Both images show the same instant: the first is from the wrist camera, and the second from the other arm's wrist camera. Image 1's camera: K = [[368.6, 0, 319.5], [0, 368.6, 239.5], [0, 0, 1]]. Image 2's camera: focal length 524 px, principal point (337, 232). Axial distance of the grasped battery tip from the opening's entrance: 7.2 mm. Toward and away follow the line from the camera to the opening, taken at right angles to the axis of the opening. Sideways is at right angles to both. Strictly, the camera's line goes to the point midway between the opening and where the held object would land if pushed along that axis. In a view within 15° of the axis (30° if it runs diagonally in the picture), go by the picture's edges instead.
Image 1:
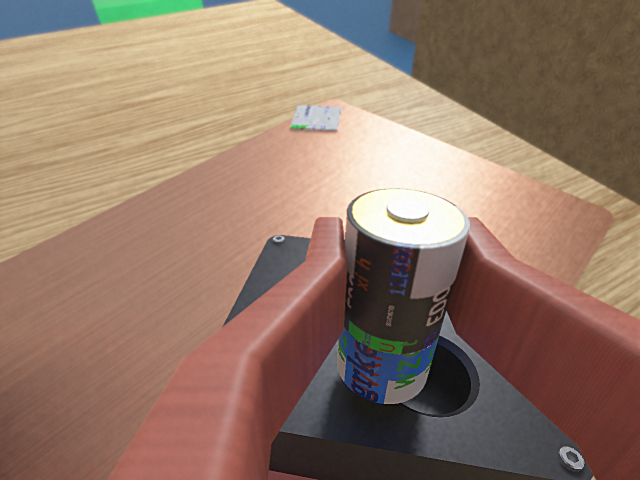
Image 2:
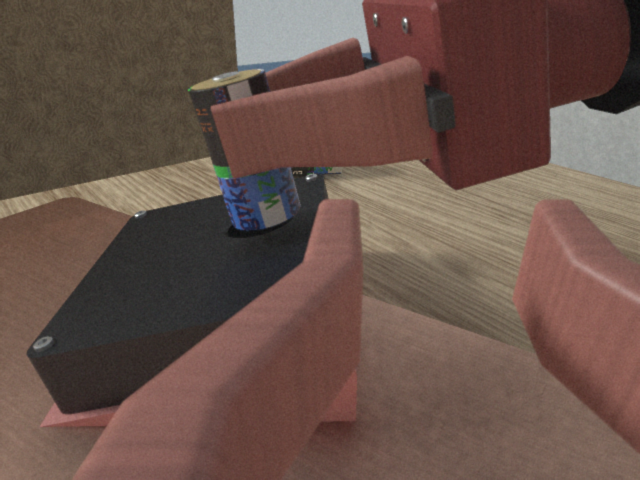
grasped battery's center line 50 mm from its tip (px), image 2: (226, 79)
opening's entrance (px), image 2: (259, 219)
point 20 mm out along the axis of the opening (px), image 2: (245, 173)
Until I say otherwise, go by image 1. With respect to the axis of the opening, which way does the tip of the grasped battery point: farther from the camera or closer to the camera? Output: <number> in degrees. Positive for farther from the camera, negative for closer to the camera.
0
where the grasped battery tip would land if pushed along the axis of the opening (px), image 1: (378, 379)
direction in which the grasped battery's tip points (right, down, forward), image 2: [0.21, 0.88, 0.43]
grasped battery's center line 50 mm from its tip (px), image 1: (407, 213)
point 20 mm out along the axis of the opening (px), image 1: (438, 323)
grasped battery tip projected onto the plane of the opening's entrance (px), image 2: (271, 231)
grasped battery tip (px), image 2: (266, 214)
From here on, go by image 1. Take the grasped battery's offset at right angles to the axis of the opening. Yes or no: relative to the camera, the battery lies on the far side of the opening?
No
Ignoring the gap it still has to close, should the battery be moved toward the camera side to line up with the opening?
No
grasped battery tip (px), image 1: (381, 363)
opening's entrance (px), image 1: (426, 368)
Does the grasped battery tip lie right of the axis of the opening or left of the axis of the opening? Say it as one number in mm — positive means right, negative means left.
-12.9
